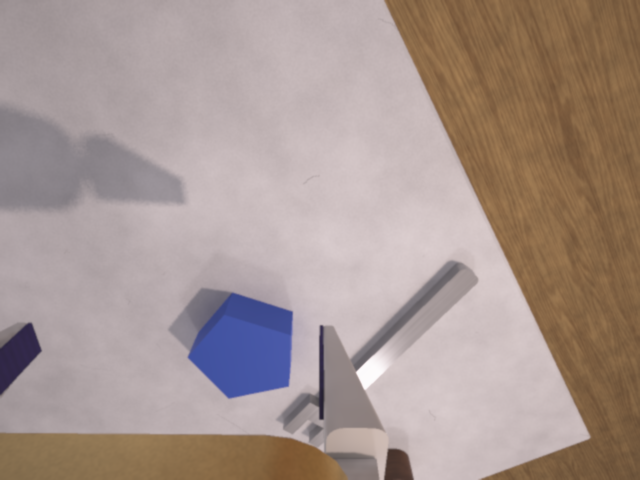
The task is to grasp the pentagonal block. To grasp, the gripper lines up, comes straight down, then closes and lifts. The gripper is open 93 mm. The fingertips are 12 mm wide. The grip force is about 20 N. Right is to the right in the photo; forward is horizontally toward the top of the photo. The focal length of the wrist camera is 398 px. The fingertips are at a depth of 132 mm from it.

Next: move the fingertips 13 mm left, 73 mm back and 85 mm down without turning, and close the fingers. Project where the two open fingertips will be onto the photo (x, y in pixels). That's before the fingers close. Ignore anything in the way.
(143, 343) and (298, 344)

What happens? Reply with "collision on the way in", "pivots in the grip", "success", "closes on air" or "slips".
success
